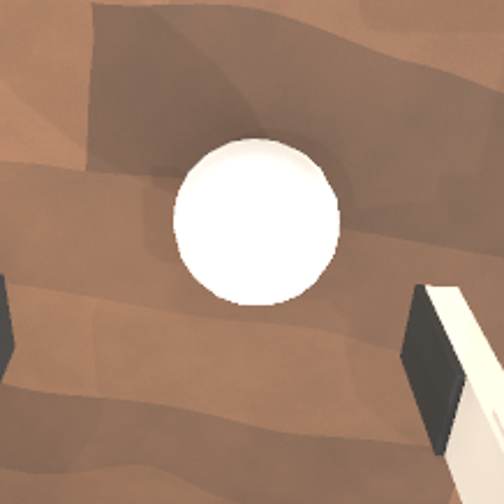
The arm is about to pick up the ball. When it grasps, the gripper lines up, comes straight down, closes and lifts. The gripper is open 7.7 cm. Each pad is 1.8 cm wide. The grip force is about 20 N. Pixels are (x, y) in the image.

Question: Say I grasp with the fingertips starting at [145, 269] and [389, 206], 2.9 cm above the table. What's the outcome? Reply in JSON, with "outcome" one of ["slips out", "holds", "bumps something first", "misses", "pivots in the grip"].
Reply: {"outcome": "holds"}
